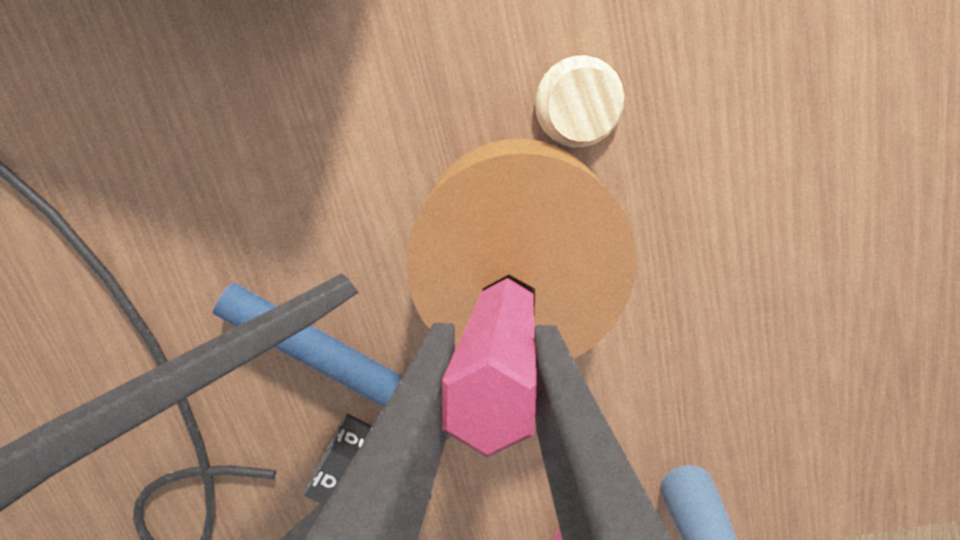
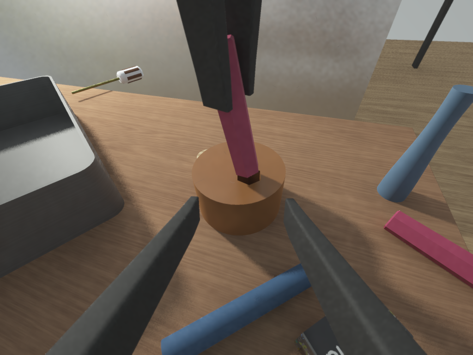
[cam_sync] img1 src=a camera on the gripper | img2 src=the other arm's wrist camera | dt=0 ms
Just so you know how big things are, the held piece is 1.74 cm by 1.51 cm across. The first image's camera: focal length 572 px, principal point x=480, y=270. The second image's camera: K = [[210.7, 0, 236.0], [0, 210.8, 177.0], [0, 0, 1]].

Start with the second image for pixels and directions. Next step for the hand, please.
Tilt the held piece's rear end 11° to the right and 3° nearer to the camera, pivoting on its leading end. Move the held piece 0.9 mm to the right. Then push it straight in.
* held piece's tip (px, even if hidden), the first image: x=506, y=307
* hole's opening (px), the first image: x=508, y=302
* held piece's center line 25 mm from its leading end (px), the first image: x=502, y=328
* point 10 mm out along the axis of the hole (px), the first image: x=509, y=316
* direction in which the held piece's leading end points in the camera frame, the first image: [0.08, -0.15, 0.99]
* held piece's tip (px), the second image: x=247, y=170
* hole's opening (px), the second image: x=248, y=175
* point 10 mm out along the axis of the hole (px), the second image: x=249, y=164
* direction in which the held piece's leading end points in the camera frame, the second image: [0.21, 0.73, 0.65]
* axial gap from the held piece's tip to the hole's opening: 5.2 mm
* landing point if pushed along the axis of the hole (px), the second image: x=247, y=175
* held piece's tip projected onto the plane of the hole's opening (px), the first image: x=506, y=300
